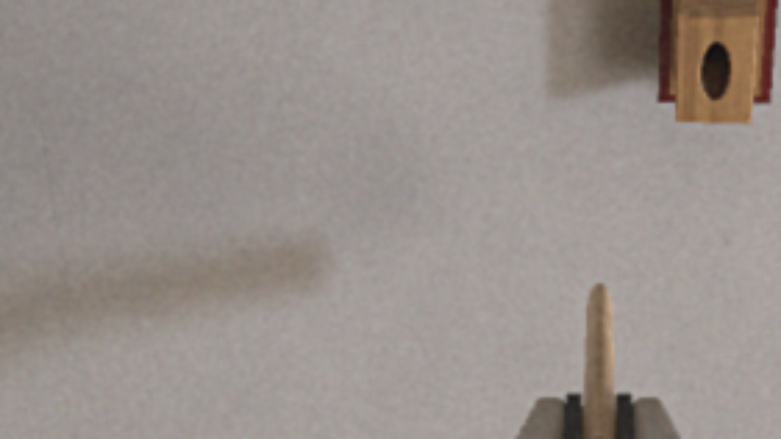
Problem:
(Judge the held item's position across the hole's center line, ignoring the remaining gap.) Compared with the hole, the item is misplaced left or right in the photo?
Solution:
Left

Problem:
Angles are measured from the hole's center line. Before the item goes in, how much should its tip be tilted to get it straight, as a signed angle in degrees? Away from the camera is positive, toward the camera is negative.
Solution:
-7.8°

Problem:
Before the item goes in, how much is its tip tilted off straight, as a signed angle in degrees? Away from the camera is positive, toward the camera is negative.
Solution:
+7.8°

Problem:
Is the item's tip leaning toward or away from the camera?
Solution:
It's leaning away from the camera.

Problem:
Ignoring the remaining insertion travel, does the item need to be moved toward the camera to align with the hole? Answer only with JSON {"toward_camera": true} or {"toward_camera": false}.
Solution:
{"toward_camera": true}

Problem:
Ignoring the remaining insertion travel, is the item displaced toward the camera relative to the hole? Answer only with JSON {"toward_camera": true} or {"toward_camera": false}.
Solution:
{"toward_camera": false}

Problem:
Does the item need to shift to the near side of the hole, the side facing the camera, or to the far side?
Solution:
near

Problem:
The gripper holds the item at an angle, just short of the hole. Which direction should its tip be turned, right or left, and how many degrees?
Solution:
Right, 4.2 degrees
